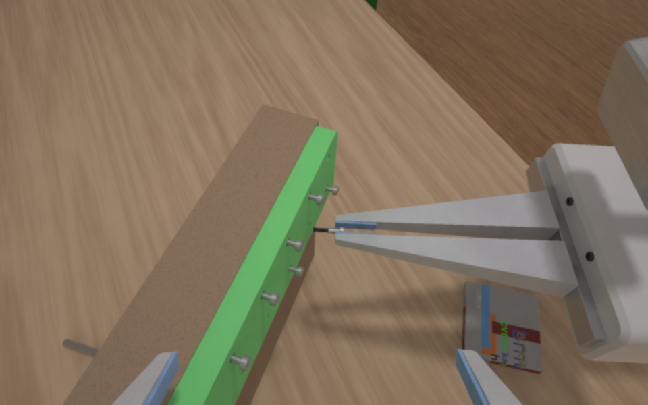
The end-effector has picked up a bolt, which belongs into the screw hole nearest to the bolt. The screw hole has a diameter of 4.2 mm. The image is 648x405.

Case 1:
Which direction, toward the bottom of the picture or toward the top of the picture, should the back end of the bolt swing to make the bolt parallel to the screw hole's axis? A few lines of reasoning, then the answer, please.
Leading end at (312, 229)
10 mm back along its center line: (330, 230)
If it were straight, that would be at (329, 235)
The difference has a component of 4.8 px toward the top of the picture
At about 1.8 px/mm, that's 4.8 / 1.8 = 2.7 mm
Its back end leans asin(2.7 / 10) = 16° that way, so its leading end points toward the bottom of the picture
=> Down
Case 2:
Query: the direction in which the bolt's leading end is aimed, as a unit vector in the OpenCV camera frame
[-1.00, -0.06, -0.02]
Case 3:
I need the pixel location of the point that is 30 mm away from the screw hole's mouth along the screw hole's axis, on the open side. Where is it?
(360, 242)
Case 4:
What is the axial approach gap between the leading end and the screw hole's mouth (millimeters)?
2.8
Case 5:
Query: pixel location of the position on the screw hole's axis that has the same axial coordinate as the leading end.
(314, 227)
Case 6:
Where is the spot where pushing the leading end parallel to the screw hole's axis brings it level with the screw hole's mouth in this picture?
(308, 228)
